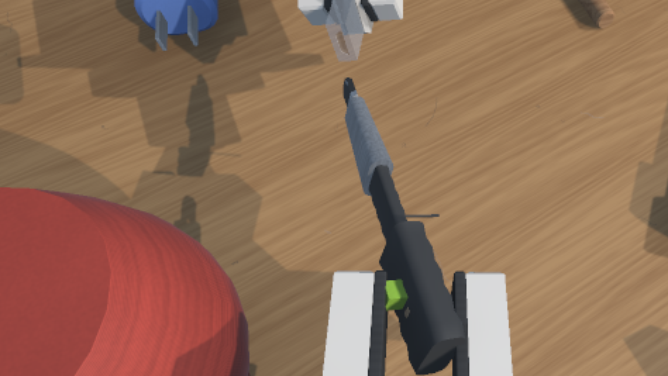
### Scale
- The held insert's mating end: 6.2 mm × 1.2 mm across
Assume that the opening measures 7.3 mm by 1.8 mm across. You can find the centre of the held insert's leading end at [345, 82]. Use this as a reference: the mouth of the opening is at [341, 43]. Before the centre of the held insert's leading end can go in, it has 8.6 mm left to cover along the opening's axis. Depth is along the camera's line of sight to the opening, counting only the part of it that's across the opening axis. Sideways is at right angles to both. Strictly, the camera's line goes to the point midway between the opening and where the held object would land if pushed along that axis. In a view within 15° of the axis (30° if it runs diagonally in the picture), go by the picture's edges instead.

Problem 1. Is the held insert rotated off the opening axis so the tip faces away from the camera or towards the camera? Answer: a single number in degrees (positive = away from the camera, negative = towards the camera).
+12
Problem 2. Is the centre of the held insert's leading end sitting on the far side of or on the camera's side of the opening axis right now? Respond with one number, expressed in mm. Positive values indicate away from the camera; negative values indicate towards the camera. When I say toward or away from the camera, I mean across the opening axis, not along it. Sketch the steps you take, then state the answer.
Tip at [345, 82], opening at [341, 43]
Gap along the axis ≈ 8.6 mm
Pushed straight in, it lands at [350, 61]
Its miss has a component of 13.9 px away from the camera
Scale that way ≈ 3.0 px/mm
Offset = 13.9 / 3.0 = 4.6 mm
Final answer: +4.6
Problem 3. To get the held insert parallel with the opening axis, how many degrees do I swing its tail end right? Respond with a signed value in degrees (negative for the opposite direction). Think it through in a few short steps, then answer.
Tip at [345, 82]
50 mm back along its center line: [395, 228]
If it were straight, that would be at [305, 246]
The difference has a component of 80.1 px right
At about 4.91 px/mm, that's 80.1 / 4.91 = 16.3 mm
Its tail end leans asin(16.3 / 50) = 19° that way, so its tip points left
Final answer: -19
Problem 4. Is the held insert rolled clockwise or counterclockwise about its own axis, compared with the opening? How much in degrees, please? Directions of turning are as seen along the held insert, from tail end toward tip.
clockwise, 28°
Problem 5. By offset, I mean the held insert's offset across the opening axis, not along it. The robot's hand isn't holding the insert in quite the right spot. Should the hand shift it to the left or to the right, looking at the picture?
It should shift it to the left.
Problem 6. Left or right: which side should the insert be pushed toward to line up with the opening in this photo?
left
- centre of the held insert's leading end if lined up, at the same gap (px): [336, 65]
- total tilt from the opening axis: 22°
